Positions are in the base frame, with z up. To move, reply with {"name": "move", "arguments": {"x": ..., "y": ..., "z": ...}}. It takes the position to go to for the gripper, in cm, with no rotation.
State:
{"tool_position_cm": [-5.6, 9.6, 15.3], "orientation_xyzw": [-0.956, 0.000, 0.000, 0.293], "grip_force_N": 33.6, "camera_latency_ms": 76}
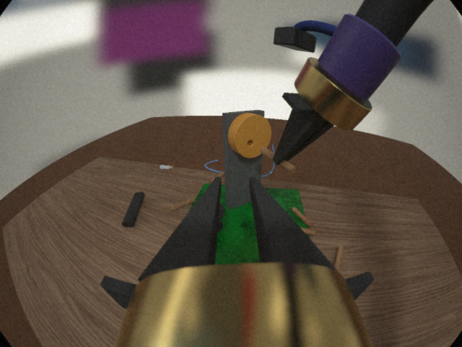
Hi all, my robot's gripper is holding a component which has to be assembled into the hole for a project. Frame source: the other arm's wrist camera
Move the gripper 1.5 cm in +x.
{"name": "move", "arguments": {"x": -4.1, "y": 9.6, "z": 15.3}}
